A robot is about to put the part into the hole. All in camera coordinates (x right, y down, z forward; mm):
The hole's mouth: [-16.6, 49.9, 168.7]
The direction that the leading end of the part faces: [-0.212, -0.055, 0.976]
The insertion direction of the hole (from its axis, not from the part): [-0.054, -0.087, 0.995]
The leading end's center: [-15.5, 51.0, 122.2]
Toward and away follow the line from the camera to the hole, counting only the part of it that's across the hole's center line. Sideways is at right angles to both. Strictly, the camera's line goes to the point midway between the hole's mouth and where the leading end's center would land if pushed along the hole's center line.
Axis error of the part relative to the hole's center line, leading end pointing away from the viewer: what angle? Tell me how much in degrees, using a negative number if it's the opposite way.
3

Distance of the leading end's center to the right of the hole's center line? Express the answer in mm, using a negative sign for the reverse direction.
-1.8

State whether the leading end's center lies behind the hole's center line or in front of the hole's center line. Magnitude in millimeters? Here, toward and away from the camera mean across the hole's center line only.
2.8 mm in front

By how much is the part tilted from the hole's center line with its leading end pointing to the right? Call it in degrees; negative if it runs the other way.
-9
